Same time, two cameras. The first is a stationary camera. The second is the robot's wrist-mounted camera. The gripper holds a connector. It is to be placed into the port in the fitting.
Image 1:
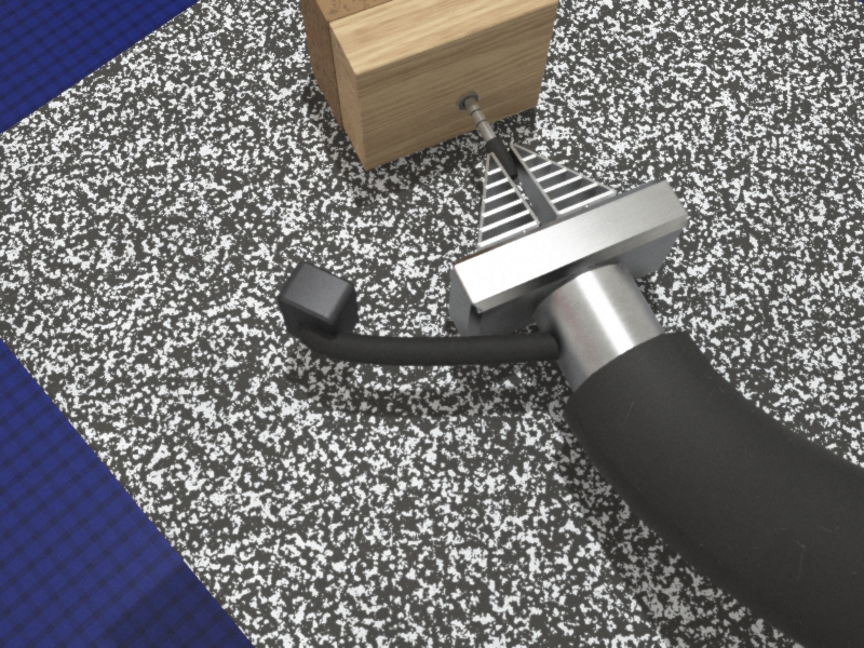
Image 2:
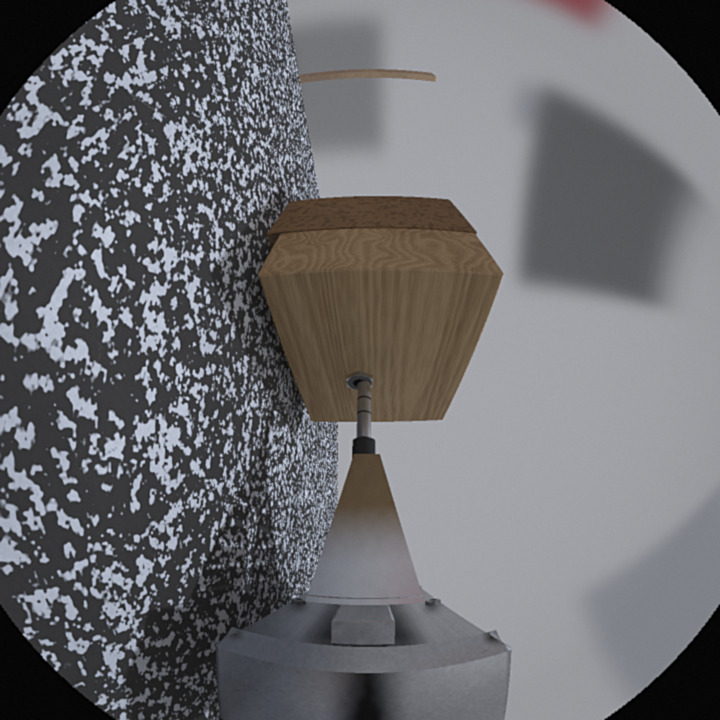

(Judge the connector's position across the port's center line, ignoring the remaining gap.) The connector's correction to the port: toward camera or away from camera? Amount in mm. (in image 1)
Away from camera, 2.1 mm.

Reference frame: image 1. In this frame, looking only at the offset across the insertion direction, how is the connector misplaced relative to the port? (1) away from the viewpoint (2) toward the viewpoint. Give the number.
2
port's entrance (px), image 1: (468, 102)
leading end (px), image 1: (468, 100)
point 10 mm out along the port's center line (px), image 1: (476, 116)
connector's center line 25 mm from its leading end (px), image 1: (488, 135)
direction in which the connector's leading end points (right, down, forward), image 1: [-0.42, -0.84, 0.34]
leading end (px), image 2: (364, 383)
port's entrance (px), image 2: (359, 383)
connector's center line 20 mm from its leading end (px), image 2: (363, 420)
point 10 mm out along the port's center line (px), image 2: (359, 400)
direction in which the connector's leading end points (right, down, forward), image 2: [0.01, -0.78, 0.63]
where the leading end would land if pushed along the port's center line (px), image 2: (364, 383)
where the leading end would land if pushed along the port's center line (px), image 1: (468, 100)

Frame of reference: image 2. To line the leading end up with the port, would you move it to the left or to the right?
left
